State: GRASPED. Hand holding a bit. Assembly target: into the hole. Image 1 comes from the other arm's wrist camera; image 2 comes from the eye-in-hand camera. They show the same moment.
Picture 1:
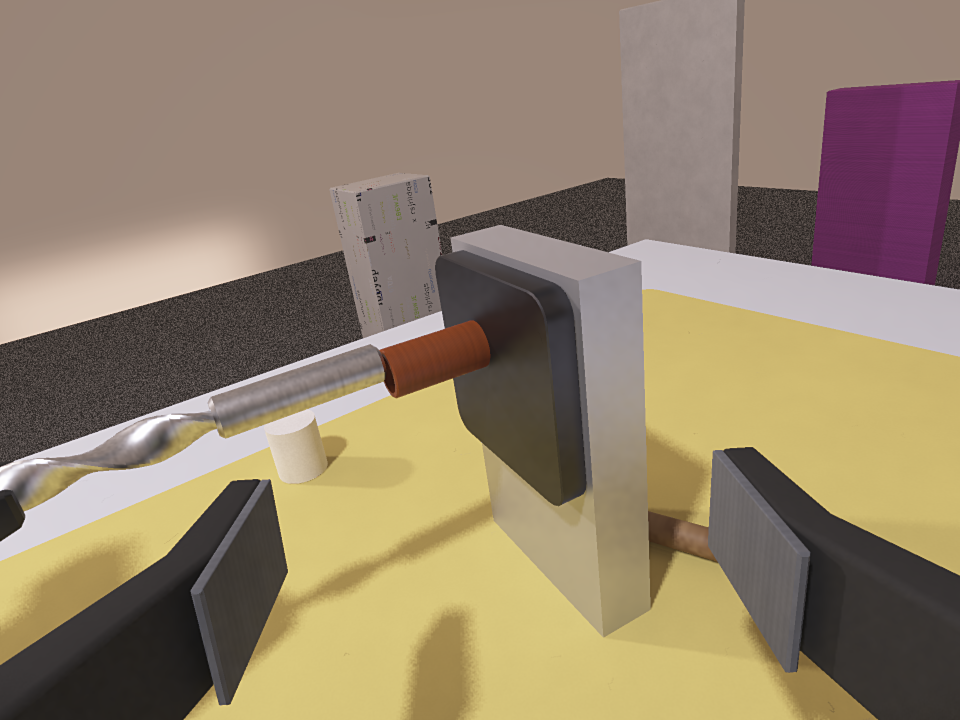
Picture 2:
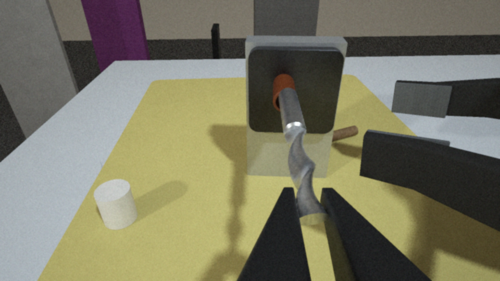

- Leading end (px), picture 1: (379, 361)
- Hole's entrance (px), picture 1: (386, 374)
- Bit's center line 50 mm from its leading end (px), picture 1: (179, 431)
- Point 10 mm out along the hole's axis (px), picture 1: (351, 386)
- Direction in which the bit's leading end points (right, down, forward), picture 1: [0.86, -0.31, 0.41]
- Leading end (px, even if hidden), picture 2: (287, 95)
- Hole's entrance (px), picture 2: (284, 101)
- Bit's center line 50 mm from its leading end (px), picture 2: (297, 142)
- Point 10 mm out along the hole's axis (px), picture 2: (285, 109)
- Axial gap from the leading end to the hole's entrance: 2 mm
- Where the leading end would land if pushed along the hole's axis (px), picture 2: (287, 94)
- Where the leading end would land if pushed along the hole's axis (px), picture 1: (385, 360)
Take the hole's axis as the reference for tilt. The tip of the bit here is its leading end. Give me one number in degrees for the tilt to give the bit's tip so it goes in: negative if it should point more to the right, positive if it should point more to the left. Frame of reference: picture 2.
-3°
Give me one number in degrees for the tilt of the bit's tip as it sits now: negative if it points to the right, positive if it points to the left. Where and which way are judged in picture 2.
+3°
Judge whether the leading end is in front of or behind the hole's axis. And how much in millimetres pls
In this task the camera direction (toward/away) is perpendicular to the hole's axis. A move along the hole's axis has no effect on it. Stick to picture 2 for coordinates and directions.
In front, 4 mm
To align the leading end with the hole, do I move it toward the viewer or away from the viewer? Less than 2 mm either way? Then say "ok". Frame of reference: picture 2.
Away
